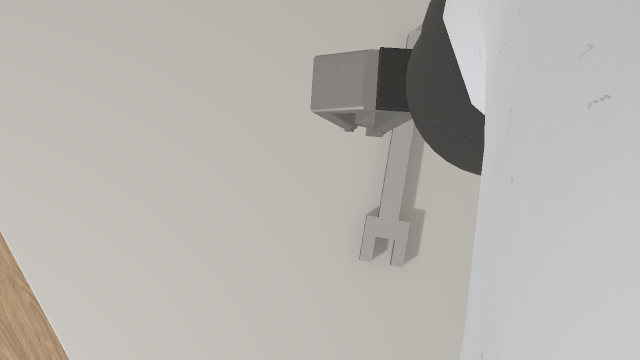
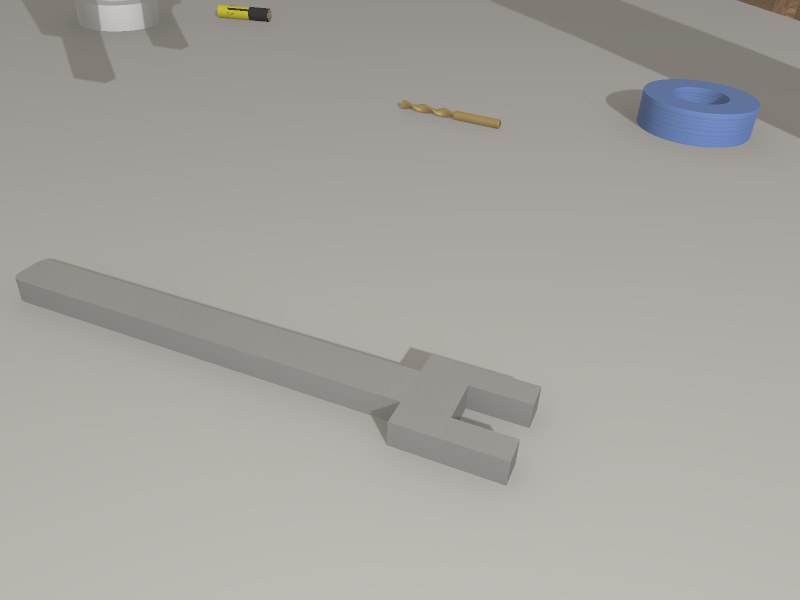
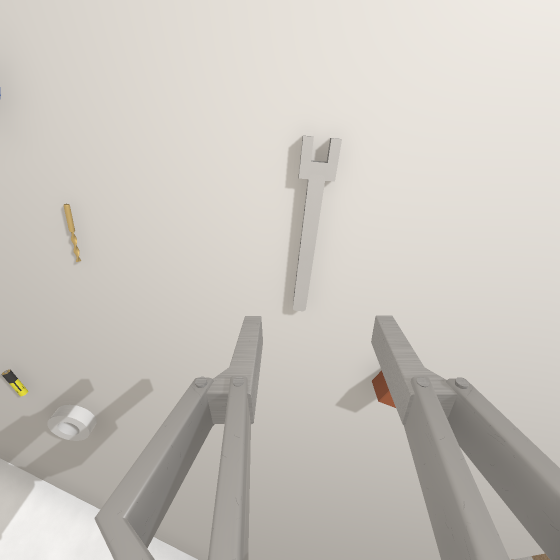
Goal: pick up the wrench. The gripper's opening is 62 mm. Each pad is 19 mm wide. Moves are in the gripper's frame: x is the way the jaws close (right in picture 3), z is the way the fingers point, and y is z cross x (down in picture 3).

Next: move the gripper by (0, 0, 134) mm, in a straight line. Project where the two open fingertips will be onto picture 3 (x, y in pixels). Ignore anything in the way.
(273, 241) and (337, 241)

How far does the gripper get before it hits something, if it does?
All the way
